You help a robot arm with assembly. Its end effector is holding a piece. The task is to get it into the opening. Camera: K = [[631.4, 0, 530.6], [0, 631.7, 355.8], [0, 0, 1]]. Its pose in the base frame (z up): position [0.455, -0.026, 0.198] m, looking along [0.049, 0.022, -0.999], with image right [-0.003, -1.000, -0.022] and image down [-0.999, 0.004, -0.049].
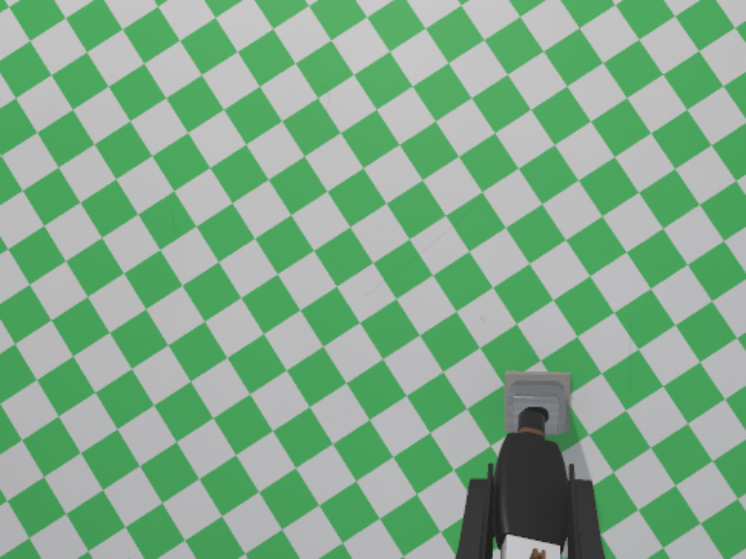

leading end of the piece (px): (531, 417)
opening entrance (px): (535, 415)
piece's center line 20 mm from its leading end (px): (530, 472)
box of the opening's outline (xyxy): [522, 406, 548, 424]
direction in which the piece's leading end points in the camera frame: [0.01, -0.52, 0.85]
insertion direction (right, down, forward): [0.02, -0.04, 1.00]
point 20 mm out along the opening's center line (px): (534, 426)

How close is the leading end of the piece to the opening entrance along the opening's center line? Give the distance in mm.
Can't tell exactly from nearly end-on: roughly 4 to 22 mm. A side view would help.
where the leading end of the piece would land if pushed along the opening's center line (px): (532, 412)
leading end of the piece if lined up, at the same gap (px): (534, 421)

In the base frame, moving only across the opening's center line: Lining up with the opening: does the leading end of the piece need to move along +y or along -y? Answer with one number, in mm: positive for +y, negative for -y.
-0.8

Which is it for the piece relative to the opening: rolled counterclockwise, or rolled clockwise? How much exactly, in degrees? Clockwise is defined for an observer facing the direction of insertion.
16.2° clockwise

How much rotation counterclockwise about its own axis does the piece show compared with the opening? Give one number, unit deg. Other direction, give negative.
-16.2

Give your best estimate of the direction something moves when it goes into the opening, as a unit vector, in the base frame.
[0.09, 0.00, -1.00]

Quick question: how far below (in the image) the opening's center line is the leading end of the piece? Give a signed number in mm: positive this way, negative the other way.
-0.9

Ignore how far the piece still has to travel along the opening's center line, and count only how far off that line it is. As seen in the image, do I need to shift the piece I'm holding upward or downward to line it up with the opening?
downward

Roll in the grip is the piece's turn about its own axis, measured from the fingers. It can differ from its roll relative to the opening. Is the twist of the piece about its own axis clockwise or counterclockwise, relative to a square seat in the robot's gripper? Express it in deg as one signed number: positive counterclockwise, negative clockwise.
-16.4

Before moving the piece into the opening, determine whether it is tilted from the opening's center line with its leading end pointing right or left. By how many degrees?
0.8° left

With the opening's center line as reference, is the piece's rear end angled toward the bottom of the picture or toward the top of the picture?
down

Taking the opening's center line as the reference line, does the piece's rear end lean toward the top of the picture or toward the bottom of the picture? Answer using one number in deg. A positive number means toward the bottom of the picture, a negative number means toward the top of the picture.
29.3

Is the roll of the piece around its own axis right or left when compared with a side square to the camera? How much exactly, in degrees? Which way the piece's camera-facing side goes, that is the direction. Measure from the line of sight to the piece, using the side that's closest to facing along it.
16.4° right

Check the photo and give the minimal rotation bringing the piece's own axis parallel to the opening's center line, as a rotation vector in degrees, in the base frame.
[-1, 29, 0]
